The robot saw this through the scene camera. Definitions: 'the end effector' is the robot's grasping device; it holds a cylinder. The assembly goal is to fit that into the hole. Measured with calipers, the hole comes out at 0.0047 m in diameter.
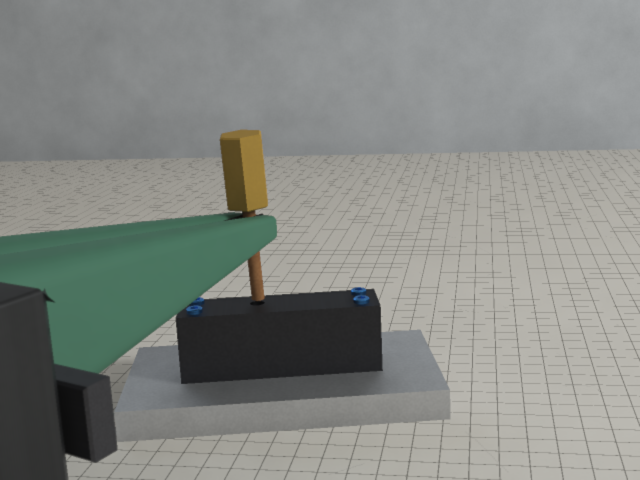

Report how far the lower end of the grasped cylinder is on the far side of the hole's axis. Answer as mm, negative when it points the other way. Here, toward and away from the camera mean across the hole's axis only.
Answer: 0.4
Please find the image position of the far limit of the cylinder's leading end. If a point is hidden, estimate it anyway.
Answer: (257, 295)
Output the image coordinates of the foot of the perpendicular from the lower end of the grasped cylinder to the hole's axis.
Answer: (257, 298)
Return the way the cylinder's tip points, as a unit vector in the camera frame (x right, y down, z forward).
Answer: [0.08, 0.95, 0.31]
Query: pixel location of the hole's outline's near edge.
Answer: (257, 305)
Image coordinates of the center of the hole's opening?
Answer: (257, 303)
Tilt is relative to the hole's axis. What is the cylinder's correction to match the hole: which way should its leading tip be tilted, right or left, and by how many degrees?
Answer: Left, 2 degrees
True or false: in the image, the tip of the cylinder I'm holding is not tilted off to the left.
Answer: True
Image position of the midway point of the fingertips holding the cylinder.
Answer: (256, 224)
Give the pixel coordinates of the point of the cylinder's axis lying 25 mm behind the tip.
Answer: (250, 223)
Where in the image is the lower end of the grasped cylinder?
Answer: (258, 298)
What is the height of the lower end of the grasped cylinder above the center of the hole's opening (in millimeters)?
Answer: 1.5
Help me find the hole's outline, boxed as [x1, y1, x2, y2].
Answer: [249, 300, 264, 305]
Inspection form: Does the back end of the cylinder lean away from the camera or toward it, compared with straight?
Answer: The back end leans 4° toward the camera.
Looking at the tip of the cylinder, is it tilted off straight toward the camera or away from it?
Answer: Away
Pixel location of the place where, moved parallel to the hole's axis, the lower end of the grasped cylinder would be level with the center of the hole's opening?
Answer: (258, 302)
